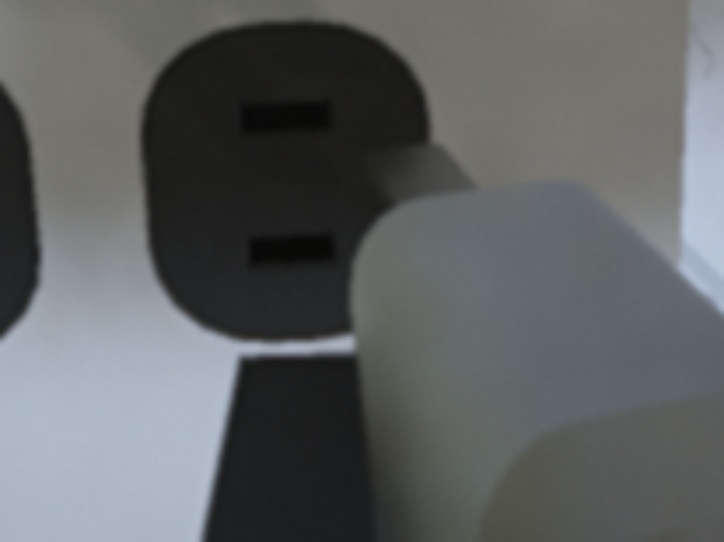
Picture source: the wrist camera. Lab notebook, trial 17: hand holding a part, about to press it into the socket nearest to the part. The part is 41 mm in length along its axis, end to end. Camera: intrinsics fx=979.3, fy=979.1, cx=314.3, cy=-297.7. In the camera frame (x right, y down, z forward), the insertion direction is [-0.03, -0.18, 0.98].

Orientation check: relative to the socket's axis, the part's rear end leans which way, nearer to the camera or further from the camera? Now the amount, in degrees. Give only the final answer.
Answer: 11° nearer
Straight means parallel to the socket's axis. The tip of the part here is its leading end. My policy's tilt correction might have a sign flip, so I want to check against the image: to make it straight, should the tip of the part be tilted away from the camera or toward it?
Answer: The tip should be tilted toward the camera.
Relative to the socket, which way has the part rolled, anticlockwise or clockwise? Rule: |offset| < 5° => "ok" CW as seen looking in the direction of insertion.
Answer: ok
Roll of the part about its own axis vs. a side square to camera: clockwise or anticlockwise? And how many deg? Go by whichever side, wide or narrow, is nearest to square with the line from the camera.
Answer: 29° clockwise
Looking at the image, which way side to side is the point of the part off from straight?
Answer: Left
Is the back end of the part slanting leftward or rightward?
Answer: It slants rightward.
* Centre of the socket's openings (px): (288, 187)
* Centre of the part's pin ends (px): (404, 235)
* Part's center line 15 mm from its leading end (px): (475, 351)
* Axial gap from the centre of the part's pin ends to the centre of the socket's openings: 6.1 mm
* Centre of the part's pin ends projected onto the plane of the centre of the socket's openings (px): (396, 184)
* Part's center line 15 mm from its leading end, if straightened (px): (432, 401)
